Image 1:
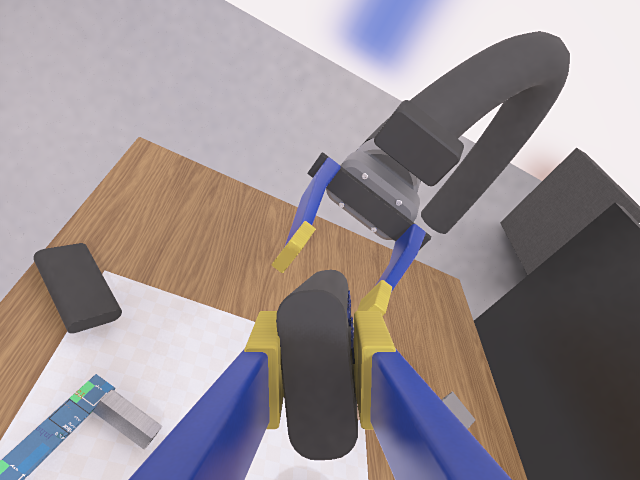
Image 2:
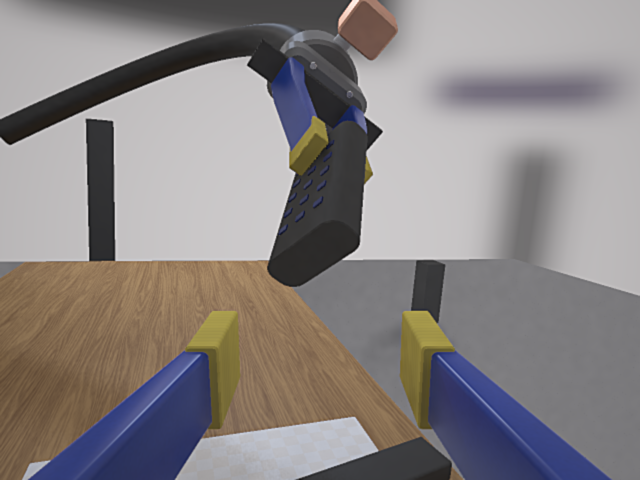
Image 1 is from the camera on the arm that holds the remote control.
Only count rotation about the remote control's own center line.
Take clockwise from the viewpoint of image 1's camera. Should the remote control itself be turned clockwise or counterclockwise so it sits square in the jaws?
clockwise
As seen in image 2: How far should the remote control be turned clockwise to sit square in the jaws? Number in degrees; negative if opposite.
-6
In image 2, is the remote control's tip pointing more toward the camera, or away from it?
toward
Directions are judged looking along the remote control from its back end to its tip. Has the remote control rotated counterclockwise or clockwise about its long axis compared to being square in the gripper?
counterclockwise
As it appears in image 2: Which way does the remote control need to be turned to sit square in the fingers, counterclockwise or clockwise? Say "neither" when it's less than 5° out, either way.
counterclockwise
